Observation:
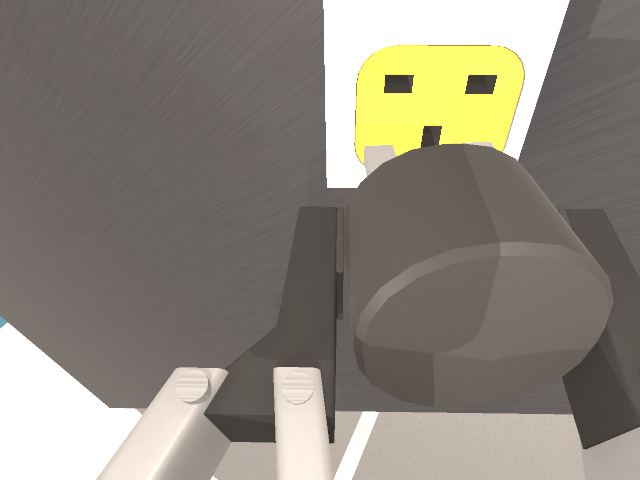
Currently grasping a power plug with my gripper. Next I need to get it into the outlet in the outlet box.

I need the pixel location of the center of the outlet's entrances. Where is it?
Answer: (434, 116)
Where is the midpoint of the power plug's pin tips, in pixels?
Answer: (421, 186)
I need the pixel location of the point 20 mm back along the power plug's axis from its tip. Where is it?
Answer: (441, 239)
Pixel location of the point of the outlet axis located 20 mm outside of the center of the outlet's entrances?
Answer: (446, 155)
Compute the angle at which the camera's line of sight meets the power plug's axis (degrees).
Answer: 35
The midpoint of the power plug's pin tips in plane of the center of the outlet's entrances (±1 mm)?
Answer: no
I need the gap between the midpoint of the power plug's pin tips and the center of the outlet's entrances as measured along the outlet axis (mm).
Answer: 29.5
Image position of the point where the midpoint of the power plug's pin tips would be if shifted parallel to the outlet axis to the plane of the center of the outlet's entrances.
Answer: (408, 125)
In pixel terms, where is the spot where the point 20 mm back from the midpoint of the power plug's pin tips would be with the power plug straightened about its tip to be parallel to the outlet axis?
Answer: (433, 244)
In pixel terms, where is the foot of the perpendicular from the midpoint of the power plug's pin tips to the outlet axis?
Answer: (452, 177)
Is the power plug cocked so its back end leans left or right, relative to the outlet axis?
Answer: right
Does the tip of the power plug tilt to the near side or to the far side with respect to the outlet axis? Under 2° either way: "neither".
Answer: far side
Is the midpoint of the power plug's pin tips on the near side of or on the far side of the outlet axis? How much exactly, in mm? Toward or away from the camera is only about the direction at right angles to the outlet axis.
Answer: 0.2 mm to the far side
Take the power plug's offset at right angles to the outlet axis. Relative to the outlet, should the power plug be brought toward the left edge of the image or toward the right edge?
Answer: It should be brought toward the right edge.
